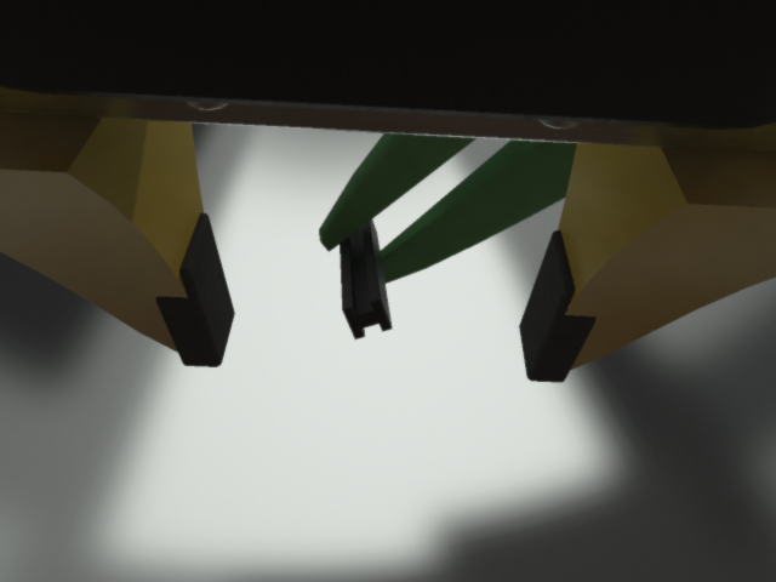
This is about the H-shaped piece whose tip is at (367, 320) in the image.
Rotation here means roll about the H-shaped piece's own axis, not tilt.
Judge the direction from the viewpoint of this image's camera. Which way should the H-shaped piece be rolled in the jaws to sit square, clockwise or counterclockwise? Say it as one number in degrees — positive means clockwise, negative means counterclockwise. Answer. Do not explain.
-17
